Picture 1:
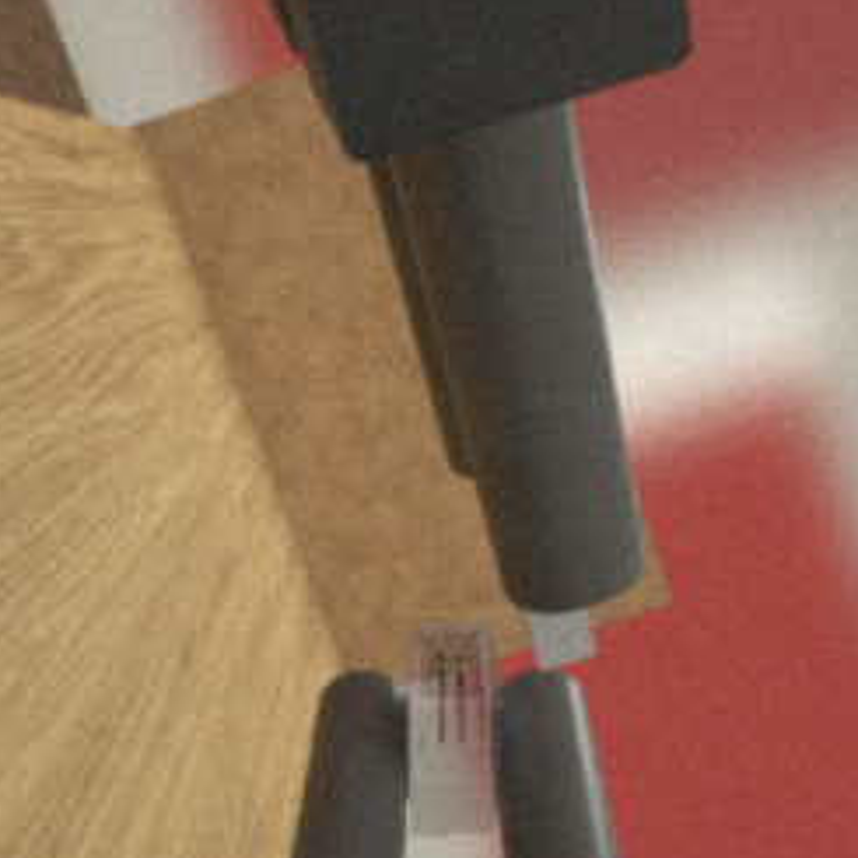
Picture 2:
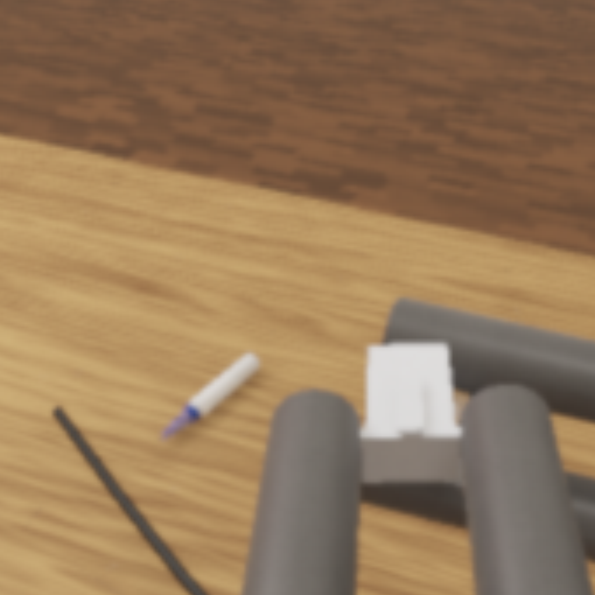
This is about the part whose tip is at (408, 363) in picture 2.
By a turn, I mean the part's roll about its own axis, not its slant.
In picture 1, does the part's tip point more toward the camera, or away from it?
Away
